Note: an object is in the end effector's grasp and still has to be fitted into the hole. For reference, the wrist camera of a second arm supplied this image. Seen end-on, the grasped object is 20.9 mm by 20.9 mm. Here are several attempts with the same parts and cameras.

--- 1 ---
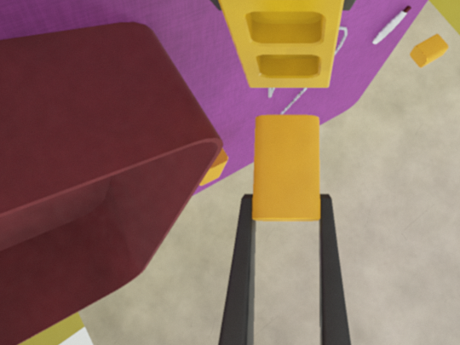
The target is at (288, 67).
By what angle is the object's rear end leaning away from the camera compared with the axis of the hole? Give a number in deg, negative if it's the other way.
0.0
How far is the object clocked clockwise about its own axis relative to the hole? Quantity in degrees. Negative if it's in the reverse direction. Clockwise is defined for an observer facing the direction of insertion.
0.0
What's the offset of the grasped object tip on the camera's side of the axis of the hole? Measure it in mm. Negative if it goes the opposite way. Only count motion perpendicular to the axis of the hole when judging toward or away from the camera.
0.0
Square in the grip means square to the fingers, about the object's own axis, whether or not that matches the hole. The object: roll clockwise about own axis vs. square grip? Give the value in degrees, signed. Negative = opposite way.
0.0
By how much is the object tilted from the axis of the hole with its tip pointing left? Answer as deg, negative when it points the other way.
0.0
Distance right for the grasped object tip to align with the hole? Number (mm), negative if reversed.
0.0

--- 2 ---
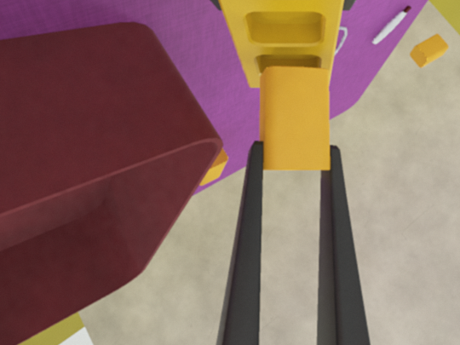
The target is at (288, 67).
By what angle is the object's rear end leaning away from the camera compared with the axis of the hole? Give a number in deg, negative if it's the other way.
7.7
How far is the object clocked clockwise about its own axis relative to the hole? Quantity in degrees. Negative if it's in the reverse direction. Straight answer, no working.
12.6
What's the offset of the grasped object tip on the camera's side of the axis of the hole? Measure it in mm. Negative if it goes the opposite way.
5.8
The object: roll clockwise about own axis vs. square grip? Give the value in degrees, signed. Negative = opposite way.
0.2
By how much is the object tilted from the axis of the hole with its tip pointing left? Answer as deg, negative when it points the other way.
0.4
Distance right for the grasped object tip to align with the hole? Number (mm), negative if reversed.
-1.7

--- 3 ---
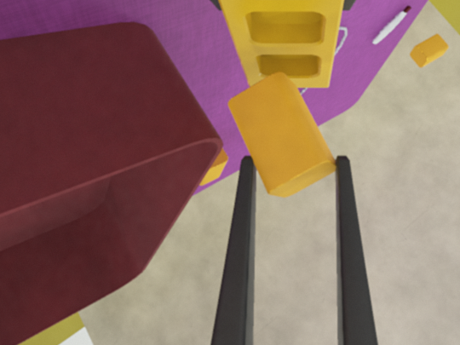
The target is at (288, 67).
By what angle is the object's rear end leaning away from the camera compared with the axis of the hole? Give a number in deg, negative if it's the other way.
-7.9
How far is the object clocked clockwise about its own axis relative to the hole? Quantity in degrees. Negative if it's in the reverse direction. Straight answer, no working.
-15.8
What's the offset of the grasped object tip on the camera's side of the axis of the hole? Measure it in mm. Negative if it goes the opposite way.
5.3
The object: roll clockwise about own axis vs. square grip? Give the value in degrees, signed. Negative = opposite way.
-17.3
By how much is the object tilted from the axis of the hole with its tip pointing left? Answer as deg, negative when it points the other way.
25.2
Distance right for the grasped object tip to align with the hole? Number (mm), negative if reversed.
8.5

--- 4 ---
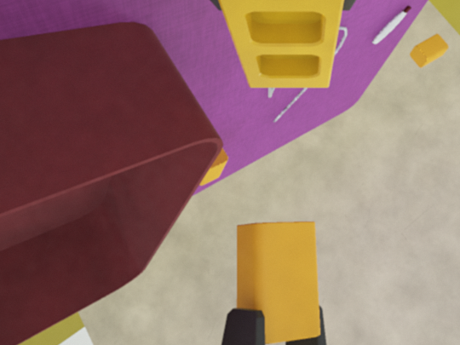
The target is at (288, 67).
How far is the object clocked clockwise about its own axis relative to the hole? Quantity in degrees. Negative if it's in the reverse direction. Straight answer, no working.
26.7
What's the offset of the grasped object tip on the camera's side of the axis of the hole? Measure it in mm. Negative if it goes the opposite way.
-0.3
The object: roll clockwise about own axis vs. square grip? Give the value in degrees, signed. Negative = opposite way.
-28.1
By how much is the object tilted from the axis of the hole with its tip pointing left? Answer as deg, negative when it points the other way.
2.3
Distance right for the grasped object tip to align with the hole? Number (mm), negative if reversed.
3.7

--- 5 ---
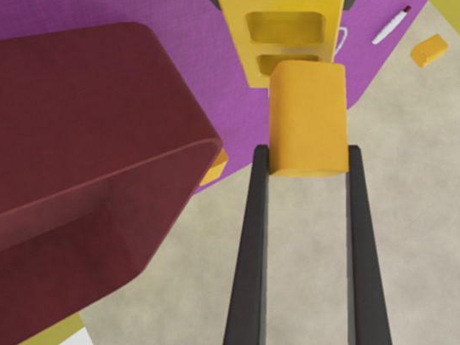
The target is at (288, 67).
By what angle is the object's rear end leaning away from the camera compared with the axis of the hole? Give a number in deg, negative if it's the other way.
2.0
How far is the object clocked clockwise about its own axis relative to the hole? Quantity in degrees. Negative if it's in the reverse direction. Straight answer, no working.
15.3
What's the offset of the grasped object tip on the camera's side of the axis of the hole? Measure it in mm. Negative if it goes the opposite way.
14.2
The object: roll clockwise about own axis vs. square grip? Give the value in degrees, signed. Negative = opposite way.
15.4
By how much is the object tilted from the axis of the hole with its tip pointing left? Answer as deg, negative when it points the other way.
0.9
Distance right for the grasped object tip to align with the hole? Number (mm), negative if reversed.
-5.9
